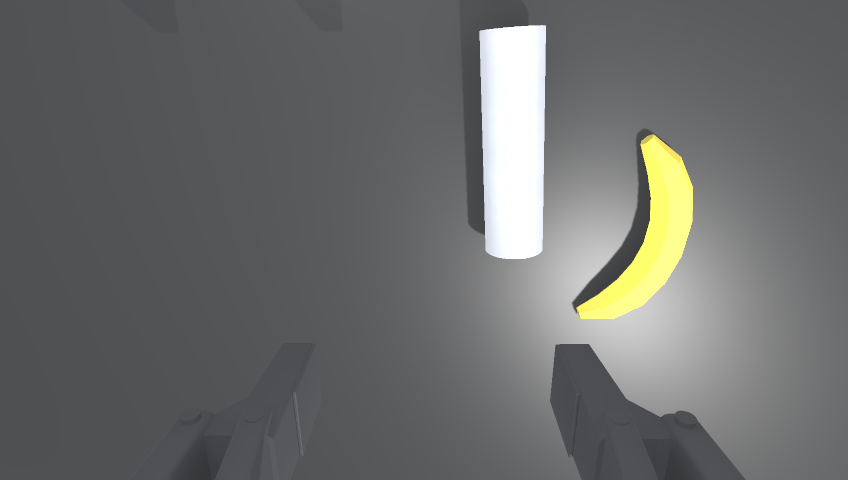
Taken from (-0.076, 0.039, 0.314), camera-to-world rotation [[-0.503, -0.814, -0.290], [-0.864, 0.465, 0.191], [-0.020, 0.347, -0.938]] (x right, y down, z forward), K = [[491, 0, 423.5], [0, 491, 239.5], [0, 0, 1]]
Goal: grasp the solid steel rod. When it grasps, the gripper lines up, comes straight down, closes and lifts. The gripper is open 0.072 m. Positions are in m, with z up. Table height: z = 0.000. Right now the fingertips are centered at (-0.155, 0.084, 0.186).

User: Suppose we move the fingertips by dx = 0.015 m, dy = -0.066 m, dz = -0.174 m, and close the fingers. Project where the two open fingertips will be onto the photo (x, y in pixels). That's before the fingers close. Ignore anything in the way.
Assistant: (458, 137) and (577, 136)

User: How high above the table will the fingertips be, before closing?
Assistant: 0.012 m

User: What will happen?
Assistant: It's held firmly, and lifts cleanly.

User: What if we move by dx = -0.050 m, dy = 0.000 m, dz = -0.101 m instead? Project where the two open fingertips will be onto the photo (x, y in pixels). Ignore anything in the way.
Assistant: (414, 328) and (550, 328)

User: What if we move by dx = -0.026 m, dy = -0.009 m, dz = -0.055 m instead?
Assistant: (399, 331) and (569, 332)
